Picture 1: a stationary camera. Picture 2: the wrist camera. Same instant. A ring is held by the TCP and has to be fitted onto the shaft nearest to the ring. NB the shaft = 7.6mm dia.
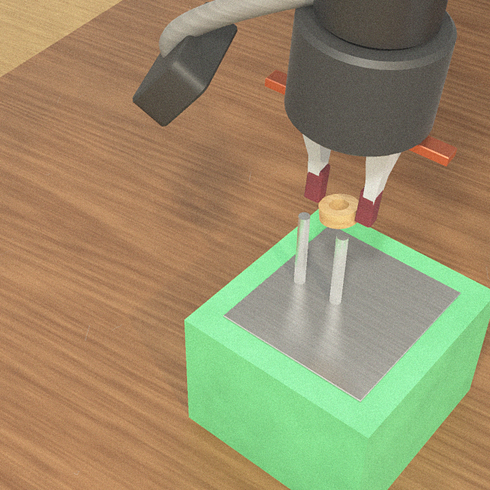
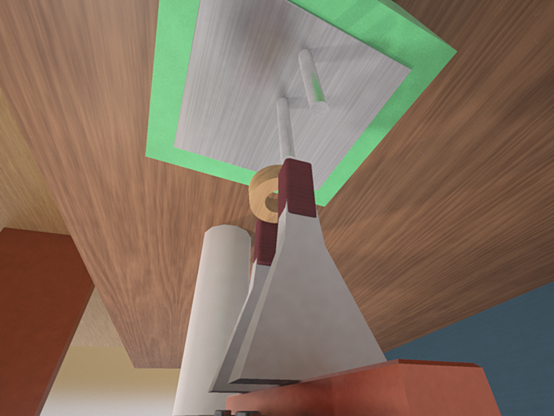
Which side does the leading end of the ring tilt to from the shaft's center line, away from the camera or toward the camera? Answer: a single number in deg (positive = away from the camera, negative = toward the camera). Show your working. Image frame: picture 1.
If it were straight, the ring would be seen about 50° from end-on
It's seen about 56° from end-on
Its tail end leans 56 - 50 = 6° away from the camera, so its leading end points toward the camera
Answer: -6
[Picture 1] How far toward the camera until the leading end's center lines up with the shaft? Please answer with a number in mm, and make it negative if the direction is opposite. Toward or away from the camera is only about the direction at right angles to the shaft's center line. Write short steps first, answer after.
Picture 1: leading end at [339, 217], shaft at [342, 236]
Picture 2: leading end at [276, 188], shaft at [288, 162]
Let g be the gap along the axis, d the offset away from picture 1's camera, and s the offset to the right in picture 1
s ≈ -3.1 mm
In picture 1 it looks 10.8 mm out along the axis: 0.75 g + 0.66 d = 10.8
In picture 2 it looks -6.3 mm across the axis (right is positive): 1.0 d + 0.01 s = -6.3
Solving: g = 19.9 mm, d = -6.3 mm
Answer: -6.3
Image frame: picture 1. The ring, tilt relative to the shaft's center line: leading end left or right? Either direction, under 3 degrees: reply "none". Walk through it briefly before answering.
Leading end at [339, 217]
10 mm back along its center line: [338, 203]
If it were straight, that would be at [340, 204]
The difference has a component of 2.0 px left
At about 1.71 px/mm, that's 2.0 / 1.71 = 1.2 mm
Its tail end leans asin(1.2 / 10) = 7° that way, so its leading end points right
Answer: Right
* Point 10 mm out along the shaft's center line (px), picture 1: [343, 224]
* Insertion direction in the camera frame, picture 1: [-0.01, 0.74, 0.67]
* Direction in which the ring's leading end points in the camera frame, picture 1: [0.09, 0.81, 0.58]
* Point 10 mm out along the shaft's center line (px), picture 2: [290, 176]
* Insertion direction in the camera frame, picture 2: [-0.04, -0.76, 0.65]
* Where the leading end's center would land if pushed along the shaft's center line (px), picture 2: [275, 158]
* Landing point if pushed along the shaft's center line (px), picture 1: [336, 242]
